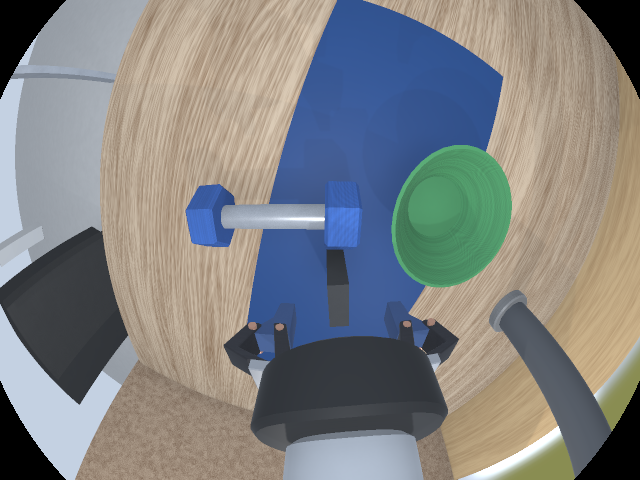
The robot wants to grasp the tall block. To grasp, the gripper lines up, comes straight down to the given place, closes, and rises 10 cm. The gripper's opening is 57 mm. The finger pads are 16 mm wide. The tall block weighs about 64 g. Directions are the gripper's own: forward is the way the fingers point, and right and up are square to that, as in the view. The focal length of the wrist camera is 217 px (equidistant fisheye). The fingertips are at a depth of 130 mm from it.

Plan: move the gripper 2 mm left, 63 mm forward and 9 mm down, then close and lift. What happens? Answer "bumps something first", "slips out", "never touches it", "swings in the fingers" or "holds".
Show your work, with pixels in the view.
Open fingertips: [302, 272] and [366, 271]
Their height above the table: 62 mm
Way in: clear.
The fingers overlap it by 22 mm from their tips.
Width at the pads: 18 mm
Once gripped, the pads press on it head-on.
Weight: about 64 g
Center of mass: [336, 280], 21 mm horizontally from the middle of where it's gripped
The pads can hold that.
Answer: holds
